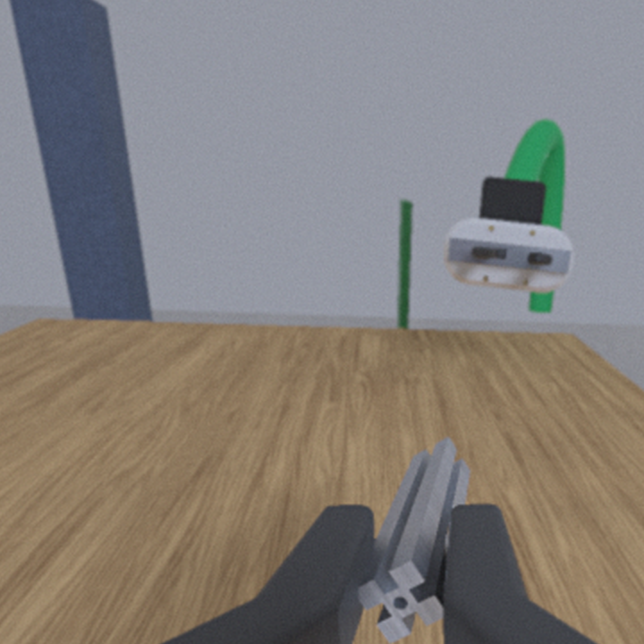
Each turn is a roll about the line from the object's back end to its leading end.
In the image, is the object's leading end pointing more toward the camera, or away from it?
away
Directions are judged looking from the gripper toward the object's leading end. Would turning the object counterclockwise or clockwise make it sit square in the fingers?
clockwise
